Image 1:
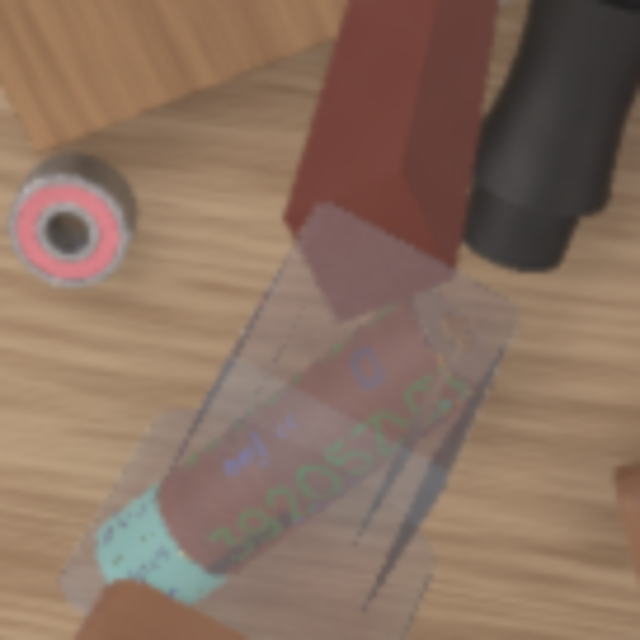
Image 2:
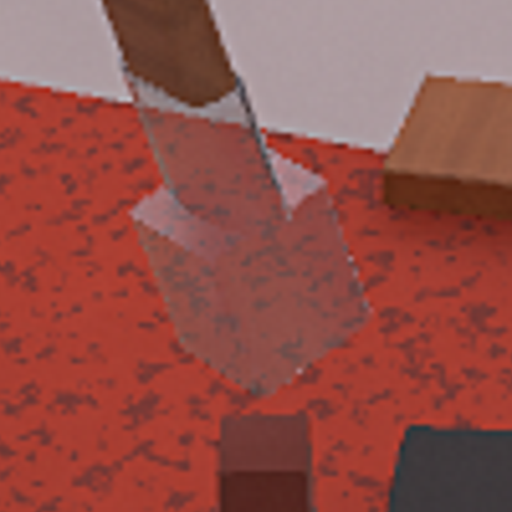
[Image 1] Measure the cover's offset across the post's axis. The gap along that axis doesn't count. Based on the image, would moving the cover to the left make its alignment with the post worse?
No
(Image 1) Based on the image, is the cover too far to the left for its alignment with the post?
No
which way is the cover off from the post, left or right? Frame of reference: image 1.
right
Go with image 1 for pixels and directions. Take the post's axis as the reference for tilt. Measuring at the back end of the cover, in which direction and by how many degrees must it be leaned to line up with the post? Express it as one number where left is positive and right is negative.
-9°
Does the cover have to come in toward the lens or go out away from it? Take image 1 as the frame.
out
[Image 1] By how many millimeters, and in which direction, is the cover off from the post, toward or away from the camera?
1.5 mm toward the camera
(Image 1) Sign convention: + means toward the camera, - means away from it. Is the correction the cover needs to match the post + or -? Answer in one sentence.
The correction is -.
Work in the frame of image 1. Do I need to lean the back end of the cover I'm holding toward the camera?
Yes.
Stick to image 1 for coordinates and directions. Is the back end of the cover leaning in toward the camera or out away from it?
away
